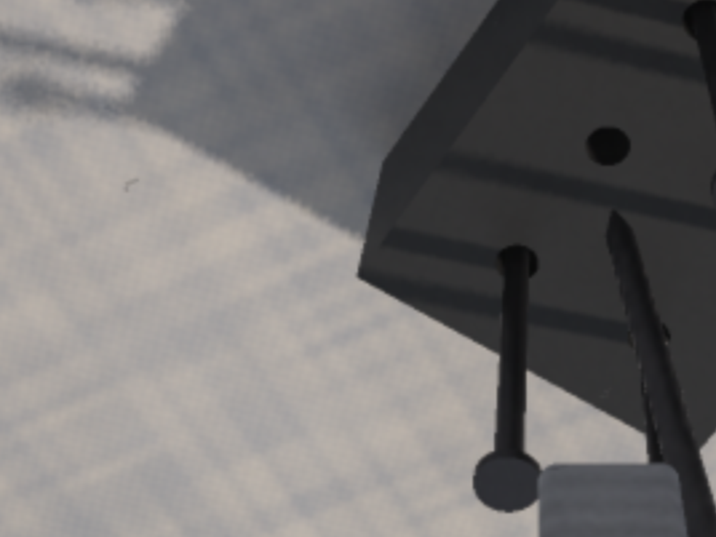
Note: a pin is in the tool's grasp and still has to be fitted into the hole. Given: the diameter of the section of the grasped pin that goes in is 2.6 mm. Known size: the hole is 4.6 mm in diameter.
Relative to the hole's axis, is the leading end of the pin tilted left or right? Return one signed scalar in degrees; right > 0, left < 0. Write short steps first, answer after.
Leading end at [613, 210]
30 mm back along its center line: [678, 445]
If it were straight, that would be at [631, 448]
The difference has a component of 47.2 px right
At about 14.1 px/mm, that's 47.2 / 14.1 = 3.3 mm
Its back end leans asin(3.3 / 30) = 6° that way, so its leading end points left
Answer: -6
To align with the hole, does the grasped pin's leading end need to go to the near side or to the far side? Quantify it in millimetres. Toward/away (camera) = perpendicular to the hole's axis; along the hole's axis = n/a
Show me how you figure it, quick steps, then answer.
Leading end at [613, 210], hole at [607, 146]
Gap along the axis ≈ 11.6 mm
Pushed straight in, it lands at [608, 146]
Its miss has a component of 0.1 px to the far side
Scale that way ≈ 8.71 px/mm
Offset = 0.1 / 8.71 = 0.0 mm
Answer: 0.0 mm
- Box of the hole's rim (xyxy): [585, 126, 630, 165]
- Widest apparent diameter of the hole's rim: 45 px
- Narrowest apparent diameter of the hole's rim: 39 px
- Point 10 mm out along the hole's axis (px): [612, 201]
